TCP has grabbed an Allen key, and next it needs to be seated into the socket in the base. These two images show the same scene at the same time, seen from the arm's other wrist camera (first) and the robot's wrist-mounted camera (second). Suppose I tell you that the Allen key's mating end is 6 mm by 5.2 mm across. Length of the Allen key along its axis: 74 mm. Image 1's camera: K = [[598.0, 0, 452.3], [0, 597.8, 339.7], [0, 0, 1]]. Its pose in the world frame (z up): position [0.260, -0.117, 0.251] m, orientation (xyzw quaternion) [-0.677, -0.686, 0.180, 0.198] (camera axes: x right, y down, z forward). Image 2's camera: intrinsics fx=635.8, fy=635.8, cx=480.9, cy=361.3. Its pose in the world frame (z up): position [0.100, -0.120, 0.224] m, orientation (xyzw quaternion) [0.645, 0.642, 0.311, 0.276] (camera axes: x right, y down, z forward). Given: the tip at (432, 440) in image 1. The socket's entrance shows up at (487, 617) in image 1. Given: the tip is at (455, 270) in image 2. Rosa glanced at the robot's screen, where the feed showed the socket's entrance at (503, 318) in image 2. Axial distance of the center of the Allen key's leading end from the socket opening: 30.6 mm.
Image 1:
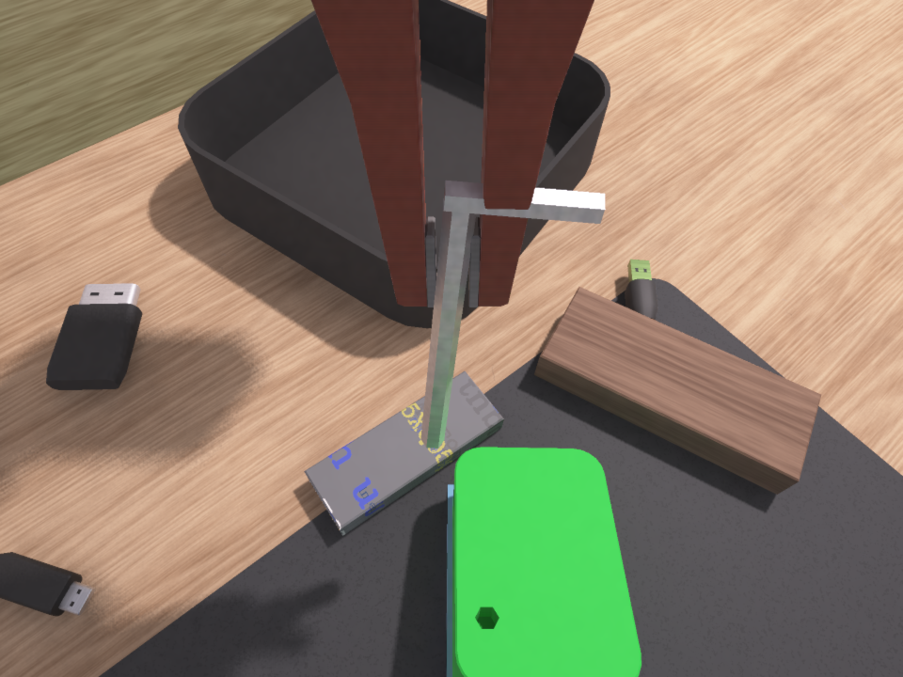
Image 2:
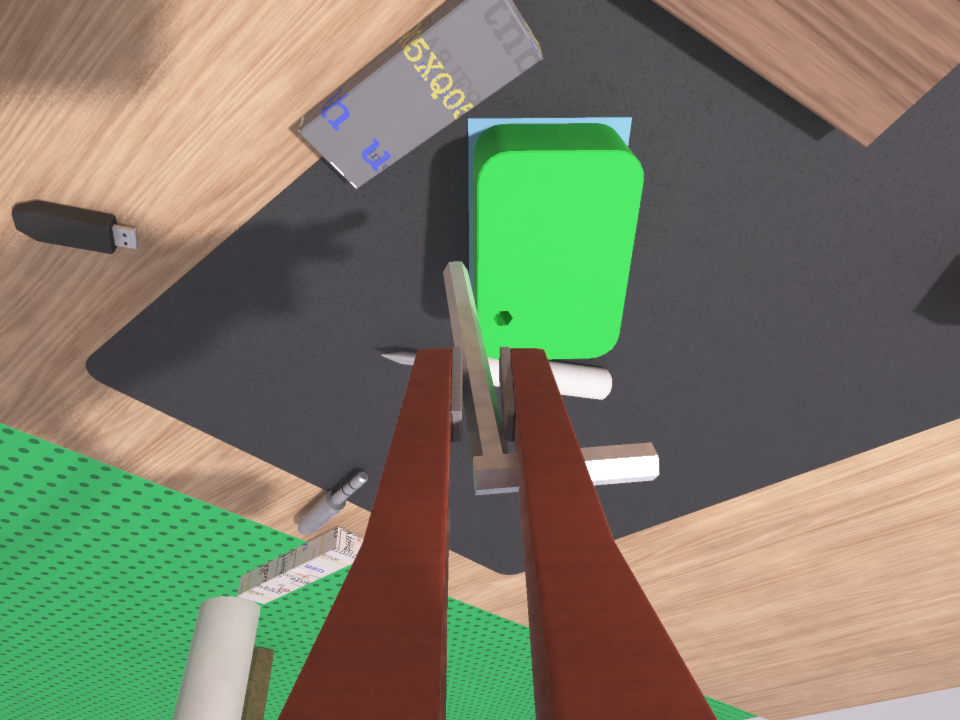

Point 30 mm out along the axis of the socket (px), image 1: (496, 568)
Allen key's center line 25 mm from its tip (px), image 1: (440, 375)
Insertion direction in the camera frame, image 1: [-0.03, 0.70, 0.72]
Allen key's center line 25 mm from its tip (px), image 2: (465, 322)
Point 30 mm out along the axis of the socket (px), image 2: (511, 375)
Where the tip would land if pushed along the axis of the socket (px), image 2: (453, 220)
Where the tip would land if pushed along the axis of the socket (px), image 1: (432, 500)

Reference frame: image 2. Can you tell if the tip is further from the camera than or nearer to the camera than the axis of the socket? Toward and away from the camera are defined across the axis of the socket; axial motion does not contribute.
Nearer

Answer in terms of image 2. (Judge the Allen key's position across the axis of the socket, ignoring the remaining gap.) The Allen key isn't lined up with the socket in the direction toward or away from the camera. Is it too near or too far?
Too near

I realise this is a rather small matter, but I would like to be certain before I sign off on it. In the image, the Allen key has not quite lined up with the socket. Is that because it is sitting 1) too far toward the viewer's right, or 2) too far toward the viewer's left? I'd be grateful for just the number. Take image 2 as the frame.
2

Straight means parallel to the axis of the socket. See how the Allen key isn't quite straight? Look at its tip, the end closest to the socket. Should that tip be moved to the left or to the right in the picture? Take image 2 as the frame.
Right

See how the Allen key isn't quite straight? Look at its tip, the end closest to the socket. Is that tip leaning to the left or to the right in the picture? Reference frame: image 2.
Left

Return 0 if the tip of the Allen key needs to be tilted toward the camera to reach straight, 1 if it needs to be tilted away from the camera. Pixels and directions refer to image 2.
0

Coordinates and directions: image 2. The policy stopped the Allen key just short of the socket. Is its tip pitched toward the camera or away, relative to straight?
Its tip is pitched away from the camera.
